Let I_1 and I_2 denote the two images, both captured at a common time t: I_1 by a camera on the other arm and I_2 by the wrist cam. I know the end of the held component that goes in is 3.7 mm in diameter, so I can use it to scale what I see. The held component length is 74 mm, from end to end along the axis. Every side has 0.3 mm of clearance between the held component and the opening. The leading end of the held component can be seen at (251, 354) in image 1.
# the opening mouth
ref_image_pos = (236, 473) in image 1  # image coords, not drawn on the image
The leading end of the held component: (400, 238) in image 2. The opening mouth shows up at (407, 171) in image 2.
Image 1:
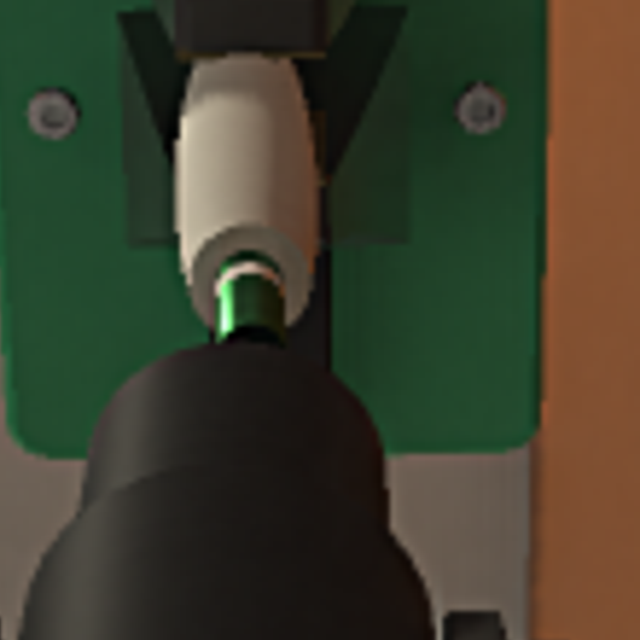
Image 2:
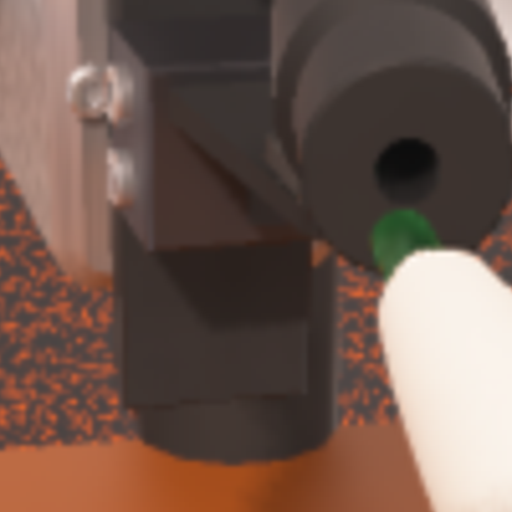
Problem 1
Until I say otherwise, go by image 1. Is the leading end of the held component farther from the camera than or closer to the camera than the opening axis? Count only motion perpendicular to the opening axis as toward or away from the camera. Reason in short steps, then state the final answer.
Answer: Image 1: tip at (251, 354), opening at (236, 473)
Image 2: tip at (400, 238), opening at (407, 171)
Let g be the gap along the axis, d the offset away from image 1's camera, and s the offset to the right in image 1
s ≈ 0.5 mm
In image 1 it looks 6.0 mm out along the axis: 0.46 g - 0.89 d = 6.0
In image 2 it looks -1.2 mm across the axis (right is positive): 0.98 d - 0.19 s = -1.2
Solving: g = 10.9 mm, d = -1.1 mm
Answer: Closer

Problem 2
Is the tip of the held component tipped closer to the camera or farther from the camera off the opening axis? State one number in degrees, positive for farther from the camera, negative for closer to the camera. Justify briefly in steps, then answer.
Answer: Tip at (251, 354)
50 mm back along its center line: (245, 129)
If it were straight, that would be at (265, 53)
The difference has a component of 75.5 px farther from the camera
At about 13.56 px/mm, that's 75.5 / 13.56 = 5.6 mm
Its tail end leans asin(5.6 / 50) = 6° that way, so its tip points closer to the camera
Answer: -6

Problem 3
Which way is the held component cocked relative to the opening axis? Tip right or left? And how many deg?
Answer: Right, 1°
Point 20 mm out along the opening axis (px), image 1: (245, 302)
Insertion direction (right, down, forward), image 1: [0.03, 0.28, -0.96]
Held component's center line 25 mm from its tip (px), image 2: (488, 400)
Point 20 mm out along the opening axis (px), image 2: (430, 286)
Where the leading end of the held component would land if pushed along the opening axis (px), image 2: (390, 179)
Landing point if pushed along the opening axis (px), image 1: (247, 453)

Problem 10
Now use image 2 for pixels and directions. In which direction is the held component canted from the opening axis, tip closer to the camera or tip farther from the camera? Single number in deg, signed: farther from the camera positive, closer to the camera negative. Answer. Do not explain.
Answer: 0
